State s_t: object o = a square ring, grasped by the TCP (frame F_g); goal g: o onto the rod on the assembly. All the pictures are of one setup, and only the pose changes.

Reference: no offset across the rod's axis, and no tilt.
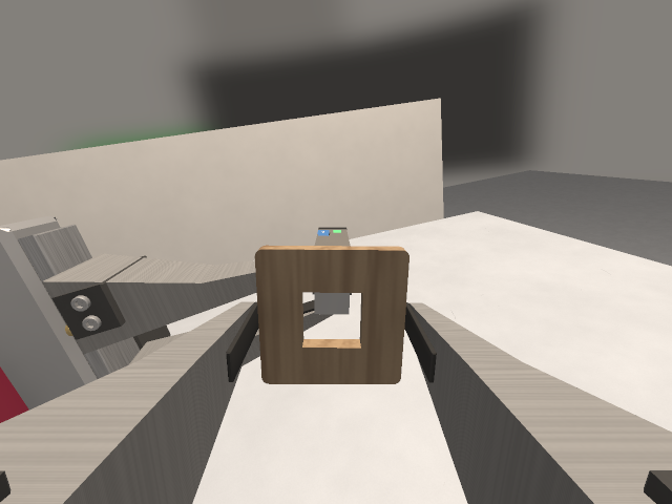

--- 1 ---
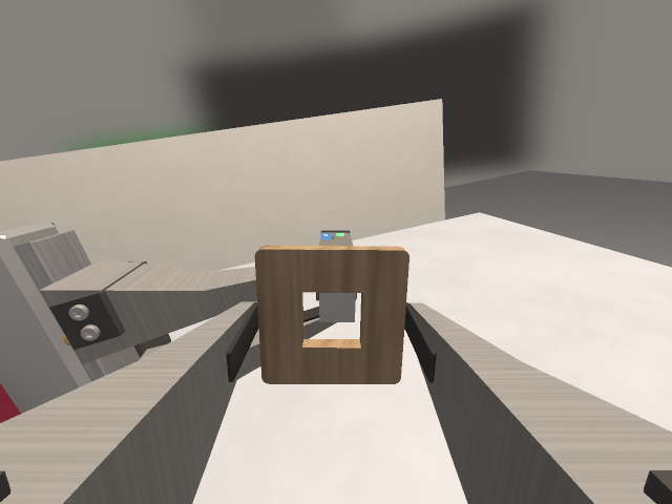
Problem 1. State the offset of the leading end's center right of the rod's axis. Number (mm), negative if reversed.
-2.1
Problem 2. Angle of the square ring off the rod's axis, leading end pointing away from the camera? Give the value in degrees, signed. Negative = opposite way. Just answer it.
0.0
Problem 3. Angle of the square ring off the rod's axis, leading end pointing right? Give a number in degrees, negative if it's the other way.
0.0
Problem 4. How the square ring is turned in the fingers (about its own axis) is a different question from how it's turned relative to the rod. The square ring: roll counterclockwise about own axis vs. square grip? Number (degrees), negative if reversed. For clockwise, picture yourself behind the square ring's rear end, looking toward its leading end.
0.0
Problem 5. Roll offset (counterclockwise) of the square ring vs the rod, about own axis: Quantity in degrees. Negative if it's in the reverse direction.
0.0
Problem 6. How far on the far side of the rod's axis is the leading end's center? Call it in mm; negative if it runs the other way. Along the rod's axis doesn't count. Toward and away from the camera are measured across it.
-1.6
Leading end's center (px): (331, 313)
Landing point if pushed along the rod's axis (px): (332, 302)

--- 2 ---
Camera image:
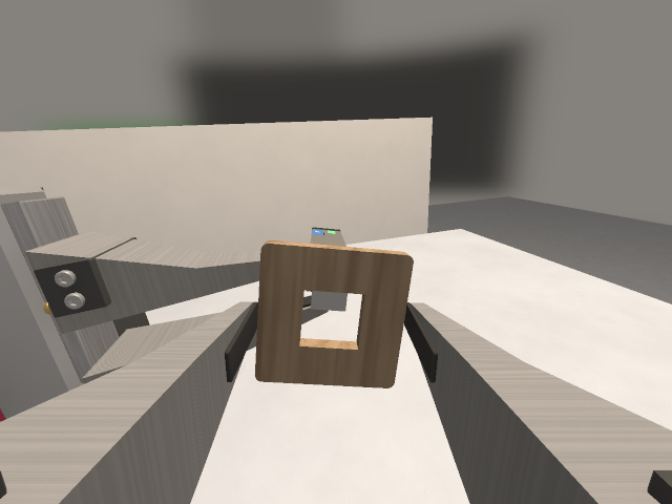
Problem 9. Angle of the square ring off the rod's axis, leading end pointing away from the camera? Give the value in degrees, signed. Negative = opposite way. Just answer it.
-0.1
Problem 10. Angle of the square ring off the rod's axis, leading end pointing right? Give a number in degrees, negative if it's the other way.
-0.1
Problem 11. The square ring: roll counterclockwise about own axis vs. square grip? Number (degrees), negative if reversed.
-5.1
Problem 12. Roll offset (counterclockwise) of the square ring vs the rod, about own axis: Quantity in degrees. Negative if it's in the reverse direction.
0.0
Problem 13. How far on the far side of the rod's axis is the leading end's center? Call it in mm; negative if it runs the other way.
2.9
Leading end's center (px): (331, 313)
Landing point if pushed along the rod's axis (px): (330, 300)

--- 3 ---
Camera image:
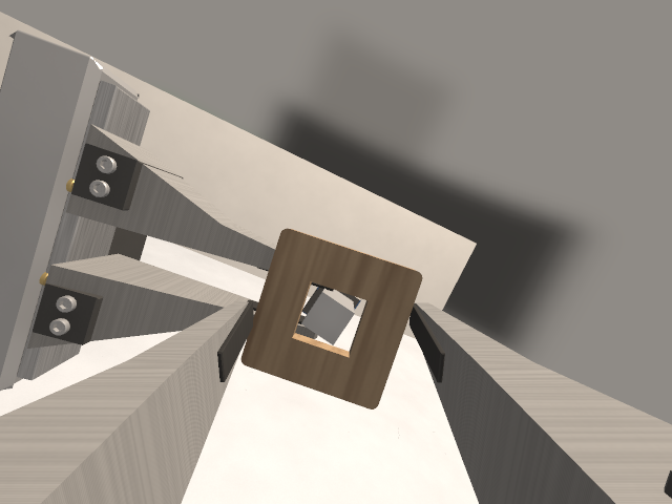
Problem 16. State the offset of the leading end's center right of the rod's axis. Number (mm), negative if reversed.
1.2
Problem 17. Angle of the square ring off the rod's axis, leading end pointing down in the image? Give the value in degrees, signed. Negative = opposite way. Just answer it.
-2.6
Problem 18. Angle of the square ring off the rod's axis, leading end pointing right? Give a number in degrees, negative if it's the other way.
1.2
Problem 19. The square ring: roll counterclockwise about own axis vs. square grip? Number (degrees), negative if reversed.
-17.8
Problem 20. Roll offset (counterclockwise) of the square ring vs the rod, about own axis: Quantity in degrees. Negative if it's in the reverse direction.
15.5
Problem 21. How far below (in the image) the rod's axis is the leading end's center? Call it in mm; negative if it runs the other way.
-1.5
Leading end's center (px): (330, 315)
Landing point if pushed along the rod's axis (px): (331, 314)

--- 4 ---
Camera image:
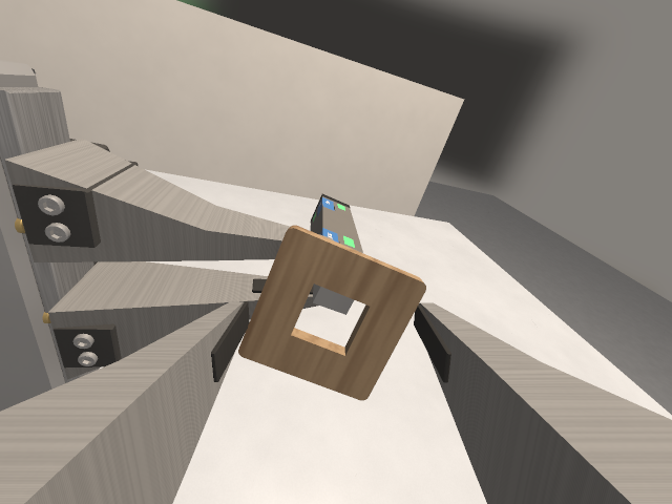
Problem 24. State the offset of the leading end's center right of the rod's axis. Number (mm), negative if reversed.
-3.1
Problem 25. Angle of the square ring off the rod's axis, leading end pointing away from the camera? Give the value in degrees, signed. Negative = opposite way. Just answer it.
9.4
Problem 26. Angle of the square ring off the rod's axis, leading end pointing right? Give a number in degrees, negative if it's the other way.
1.4
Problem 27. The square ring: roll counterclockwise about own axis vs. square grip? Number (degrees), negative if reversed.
-23.0
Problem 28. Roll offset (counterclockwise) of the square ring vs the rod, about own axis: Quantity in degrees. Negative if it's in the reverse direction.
0.5
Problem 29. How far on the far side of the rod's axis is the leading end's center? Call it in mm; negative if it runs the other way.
3.6
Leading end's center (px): (330, 313)
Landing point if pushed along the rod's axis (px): (329, 303)

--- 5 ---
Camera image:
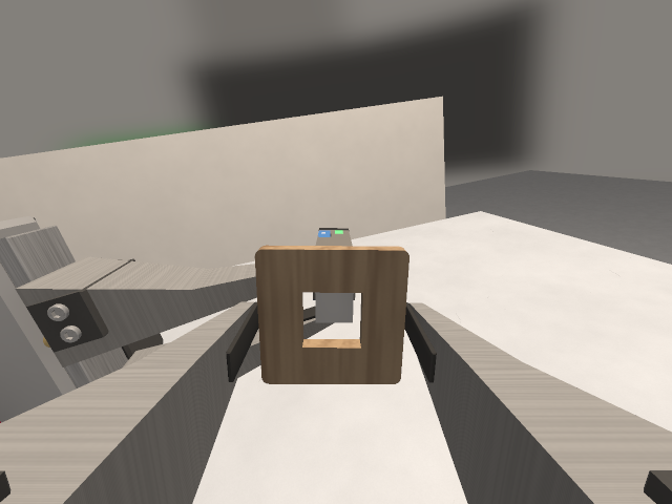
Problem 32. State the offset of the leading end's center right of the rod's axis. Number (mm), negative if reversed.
-0.9
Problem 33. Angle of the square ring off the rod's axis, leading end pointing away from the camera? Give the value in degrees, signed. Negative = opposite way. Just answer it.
0.0
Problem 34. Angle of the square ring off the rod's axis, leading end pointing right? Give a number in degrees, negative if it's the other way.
0.0
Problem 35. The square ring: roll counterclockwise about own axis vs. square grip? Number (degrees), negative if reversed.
0.0
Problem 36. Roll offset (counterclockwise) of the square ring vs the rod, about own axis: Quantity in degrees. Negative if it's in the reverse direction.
0.0
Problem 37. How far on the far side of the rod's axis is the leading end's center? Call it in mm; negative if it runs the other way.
1.3
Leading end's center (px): (331, 313)
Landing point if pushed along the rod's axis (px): (332, 308)

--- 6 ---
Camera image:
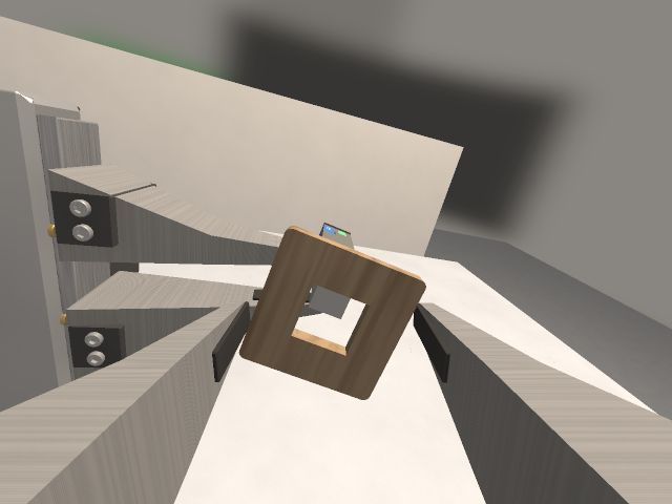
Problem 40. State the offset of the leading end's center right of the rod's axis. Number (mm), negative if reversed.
-0.4
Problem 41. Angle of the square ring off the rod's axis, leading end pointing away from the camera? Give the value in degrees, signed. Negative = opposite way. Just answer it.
0.1
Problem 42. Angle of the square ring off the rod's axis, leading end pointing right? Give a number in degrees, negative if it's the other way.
0.0
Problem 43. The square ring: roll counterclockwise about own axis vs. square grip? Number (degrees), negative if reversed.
-22.1
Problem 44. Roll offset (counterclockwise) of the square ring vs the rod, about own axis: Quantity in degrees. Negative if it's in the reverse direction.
0.0
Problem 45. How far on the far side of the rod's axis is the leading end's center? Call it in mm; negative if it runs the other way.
0.9
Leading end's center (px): (330, 313)
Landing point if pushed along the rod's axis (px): (330, 300)

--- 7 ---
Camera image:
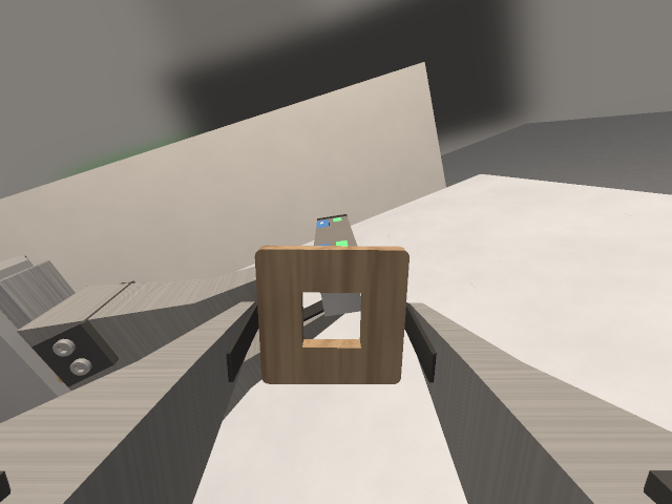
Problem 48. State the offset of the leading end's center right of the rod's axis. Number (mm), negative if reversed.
-3.8
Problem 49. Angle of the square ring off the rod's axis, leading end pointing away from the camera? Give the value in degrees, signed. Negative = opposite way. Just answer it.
2.2
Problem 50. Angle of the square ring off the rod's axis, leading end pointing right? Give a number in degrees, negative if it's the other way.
1.0
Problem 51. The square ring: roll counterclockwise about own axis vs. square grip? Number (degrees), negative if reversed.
0.0
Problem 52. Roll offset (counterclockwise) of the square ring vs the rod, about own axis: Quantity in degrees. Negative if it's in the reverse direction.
-9.2
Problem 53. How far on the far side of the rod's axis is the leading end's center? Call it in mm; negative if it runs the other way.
5.8
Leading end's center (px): (331, 313)
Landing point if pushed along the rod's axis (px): (331, 311)
